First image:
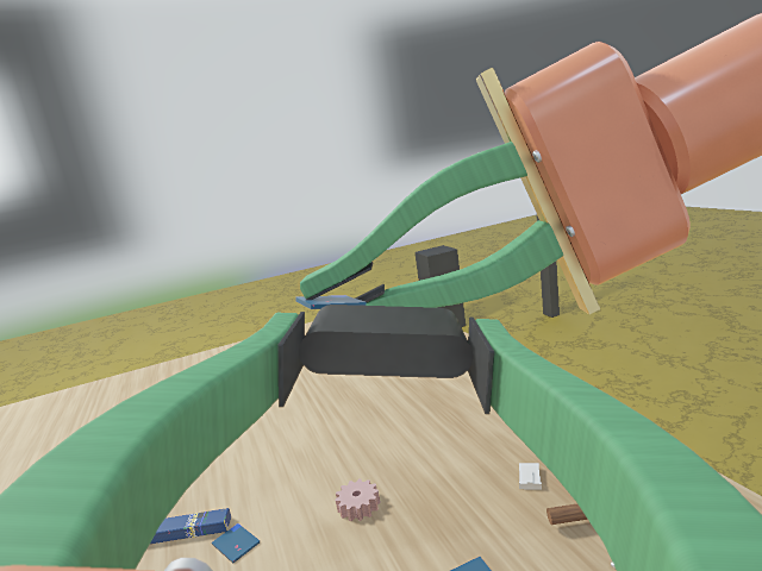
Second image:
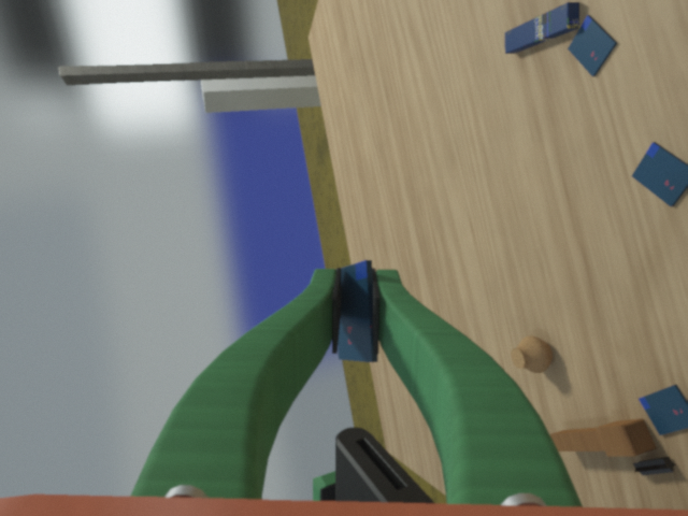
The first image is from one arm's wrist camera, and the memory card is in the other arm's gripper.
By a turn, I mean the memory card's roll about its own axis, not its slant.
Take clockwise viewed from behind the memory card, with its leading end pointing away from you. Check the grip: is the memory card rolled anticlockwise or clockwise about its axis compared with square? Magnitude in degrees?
27.7 deg anticlockwise
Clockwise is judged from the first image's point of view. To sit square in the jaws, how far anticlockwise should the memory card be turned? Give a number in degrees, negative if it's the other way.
27.7
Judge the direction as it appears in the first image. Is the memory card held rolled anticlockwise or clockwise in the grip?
clockwise
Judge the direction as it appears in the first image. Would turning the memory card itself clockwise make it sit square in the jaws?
no
